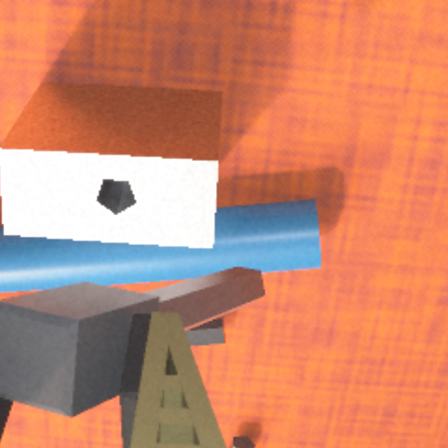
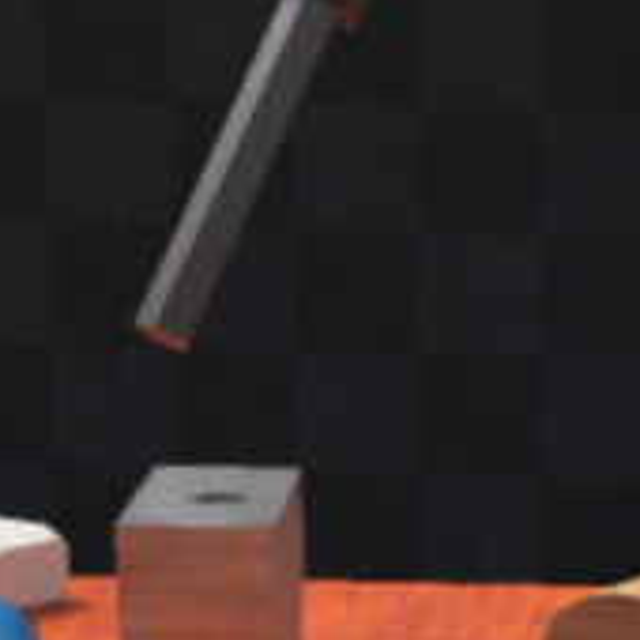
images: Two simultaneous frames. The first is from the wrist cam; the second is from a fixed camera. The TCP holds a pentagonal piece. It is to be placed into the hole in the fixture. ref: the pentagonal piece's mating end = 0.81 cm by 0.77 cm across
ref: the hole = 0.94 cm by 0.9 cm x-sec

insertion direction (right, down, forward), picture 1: [0.01, -0.44, 0.90]
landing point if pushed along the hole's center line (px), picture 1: [246, 219]
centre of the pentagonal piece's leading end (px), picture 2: [163, 337]
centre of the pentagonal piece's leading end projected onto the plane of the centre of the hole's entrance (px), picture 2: [167, 535]
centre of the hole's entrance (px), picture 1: [116, 195]
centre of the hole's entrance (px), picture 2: [217, 498]
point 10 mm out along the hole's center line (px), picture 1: [109, 217]
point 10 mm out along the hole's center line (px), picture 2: [216, 430]
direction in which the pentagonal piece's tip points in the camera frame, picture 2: [-0.37, 0.91, -0.17]
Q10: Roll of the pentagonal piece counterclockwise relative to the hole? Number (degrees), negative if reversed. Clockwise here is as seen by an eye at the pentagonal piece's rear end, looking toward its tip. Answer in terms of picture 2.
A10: +2
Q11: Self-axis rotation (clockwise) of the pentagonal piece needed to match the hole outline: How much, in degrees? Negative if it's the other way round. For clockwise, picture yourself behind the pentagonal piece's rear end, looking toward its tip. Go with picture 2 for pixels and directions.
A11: +2
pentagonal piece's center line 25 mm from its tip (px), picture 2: [236, 175]
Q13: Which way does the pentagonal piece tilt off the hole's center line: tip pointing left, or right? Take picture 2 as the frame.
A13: left
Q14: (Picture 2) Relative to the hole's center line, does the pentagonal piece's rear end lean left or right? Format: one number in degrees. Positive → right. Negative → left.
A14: +25
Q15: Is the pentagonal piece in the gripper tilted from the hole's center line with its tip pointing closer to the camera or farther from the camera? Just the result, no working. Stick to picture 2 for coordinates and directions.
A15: closer
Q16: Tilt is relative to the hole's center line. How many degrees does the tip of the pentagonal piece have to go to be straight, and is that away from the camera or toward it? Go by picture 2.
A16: 21°, away from the camera
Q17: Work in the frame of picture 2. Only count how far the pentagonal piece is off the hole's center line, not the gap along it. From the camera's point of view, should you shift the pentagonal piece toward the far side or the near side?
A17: The far side
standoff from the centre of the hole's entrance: 27.5 mm
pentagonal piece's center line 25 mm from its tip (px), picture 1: [196, 303]
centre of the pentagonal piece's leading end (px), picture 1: [247, 285]
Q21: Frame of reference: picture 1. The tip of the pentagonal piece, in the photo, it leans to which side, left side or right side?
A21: right
